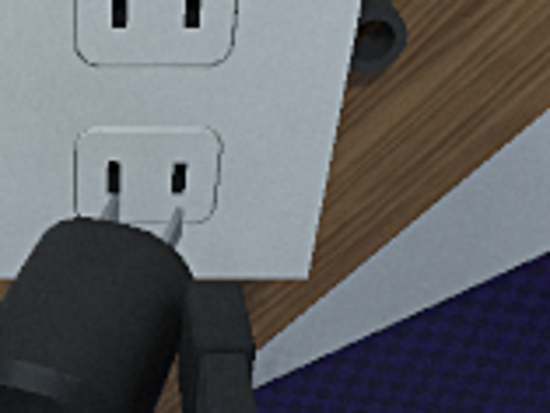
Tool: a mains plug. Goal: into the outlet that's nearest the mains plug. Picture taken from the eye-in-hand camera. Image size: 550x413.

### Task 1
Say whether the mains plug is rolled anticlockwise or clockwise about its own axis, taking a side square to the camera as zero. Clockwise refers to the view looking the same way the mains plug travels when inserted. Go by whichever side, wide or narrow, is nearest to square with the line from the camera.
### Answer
anticlockwise
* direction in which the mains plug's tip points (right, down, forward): [0.34, -0.60, 0.73]
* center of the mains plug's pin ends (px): [147, 213]
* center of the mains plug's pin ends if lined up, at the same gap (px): [148, 194]

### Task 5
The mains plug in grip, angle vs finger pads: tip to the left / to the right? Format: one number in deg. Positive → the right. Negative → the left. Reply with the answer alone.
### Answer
20
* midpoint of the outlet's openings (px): [146, 178]

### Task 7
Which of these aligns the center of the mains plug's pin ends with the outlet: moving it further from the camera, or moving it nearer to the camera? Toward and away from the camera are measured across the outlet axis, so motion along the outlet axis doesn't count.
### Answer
nearer

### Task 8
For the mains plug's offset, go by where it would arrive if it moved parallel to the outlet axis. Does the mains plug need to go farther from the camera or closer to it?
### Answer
Closer to the camera, by 4.4 mm.
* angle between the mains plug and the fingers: 20°
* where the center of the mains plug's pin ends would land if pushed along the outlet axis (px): [146, 197]
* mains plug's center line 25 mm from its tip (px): [107, 293]
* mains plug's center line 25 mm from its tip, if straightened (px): [156, 295]
